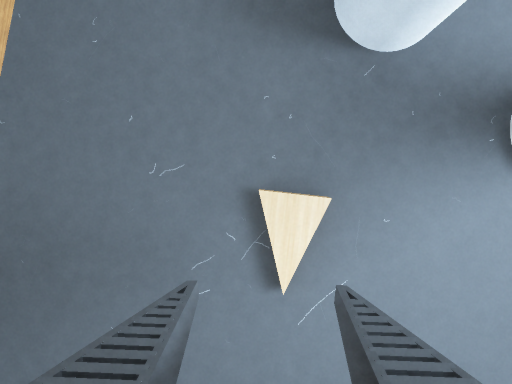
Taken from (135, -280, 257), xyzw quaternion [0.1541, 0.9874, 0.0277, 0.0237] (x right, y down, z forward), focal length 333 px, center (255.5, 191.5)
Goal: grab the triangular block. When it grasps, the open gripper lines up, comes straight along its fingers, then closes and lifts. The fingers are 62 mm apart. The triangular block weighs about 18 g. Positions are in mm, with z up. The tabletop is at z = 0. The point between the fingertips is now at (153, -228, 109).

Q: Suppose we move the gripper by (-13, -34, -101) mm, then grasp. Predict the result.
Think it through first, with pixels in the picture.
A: Open fingertips: (227, 194) and (310, 196)
Their height above the table: 8 mm
Way in: a finger hits the triangular block at (316, 205).
Answer: A finger hits the triangular block on the way in.
